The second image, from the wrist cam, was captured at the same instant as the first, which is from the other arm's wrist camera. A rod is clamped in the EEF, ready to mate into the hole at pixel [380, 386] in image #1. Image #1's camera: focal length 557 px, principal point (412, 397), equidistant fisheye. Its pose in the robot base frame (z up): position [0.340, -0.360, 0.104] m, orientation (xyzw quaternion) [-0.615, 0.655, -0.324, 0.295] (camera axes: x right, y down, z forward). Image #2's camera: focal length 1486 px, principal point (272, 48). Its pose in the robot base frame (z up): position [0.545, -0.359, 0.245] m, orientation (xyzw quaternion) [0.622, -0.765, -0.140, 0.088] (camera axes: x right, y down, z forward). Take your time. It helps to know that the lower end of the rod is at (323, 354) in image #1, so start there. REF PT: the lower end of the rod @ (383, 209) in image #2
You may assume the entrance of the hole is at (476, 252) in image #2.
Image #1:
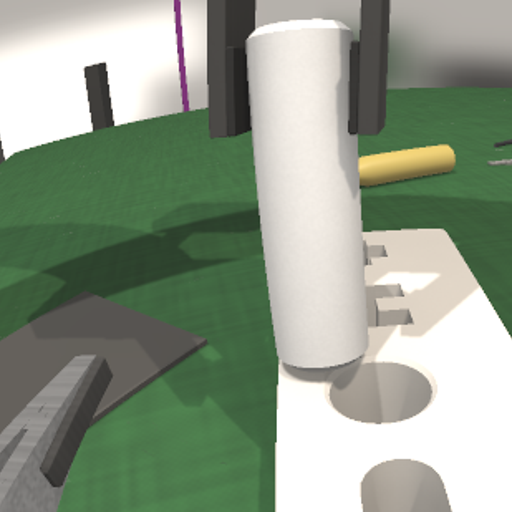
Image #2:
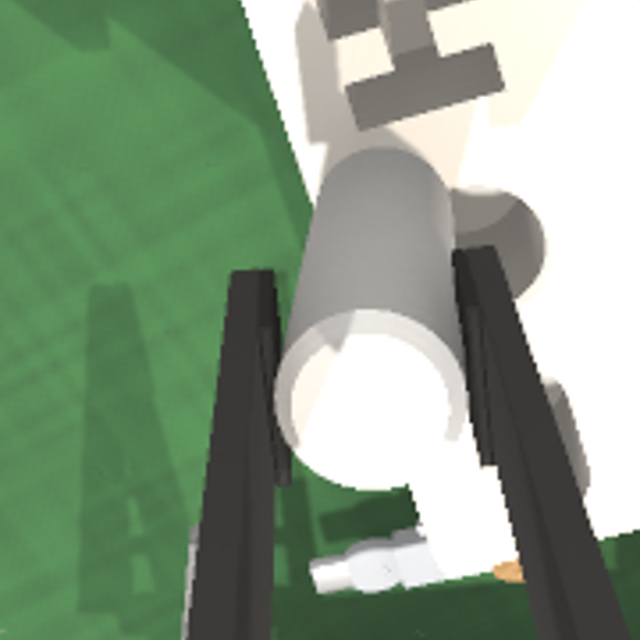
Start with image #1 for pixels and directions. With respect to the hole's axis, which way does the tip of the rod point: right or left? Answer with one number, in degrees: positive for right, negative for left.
1
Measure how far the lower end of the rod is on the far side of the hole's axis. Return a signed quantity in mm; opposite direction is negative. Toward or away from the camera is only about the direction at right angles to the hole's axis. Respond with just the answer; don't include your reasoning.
11.6
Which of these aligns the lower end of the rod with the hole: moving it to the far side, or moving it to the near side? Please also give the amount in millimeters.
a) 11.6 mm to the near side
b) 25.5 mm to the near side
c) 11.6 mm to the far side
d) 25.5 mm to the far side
a
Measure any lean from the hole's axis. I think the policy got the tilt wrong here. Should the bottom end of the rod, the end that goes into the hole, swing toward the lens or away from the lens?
away
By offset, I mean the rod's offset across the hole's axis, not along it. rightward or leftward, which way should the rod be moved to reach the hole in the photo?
rightward
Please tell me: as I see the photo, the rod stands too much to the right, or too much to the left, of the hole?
Too much to the left
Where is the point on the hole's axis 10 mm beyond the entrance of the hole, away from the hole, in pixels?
(379, 347)
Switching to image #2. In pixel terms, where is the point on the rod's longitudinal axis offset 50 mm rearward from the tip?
(375, 330)
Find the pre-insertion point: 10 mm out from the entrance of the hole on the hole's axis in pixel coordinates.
(482, 282)
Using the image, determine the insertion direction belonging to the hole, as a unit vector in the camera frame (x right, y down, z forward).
[0.04, -0.32, 0.95]
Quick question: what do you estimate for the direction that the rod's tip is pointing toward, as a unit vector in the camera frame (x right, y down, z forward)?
[0.09, -0.19, 0.98]
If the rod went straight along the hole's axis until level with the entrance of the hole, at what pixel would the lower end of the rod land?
(383, 205)
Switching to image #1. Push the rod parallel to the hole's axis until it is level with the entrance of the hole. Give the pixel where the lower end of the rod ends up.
(324, 360)
